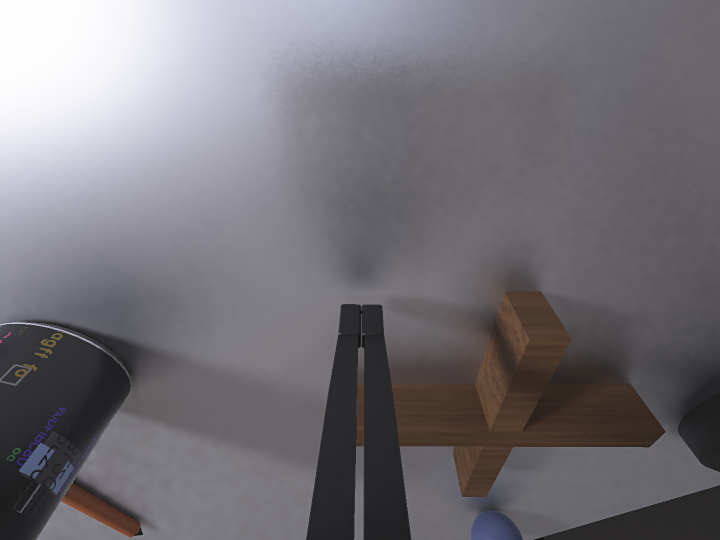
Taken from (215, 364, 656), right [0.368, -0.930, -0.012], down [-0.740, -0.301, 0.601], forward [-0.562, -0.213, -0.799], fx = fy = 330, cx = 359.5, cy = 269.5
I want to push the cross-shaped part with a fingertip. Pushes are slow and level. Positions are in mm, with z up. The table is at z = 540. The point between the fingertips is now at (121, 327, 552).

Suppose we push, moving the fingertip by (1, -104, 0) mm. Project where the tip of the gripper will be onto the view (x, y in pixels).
(555, 366)

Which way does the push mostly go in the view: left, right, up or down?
right

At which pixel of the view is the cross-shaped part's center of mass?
(493, 413)

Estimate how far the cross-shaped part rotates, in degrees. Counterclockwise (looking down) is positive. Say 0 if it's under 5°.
-25
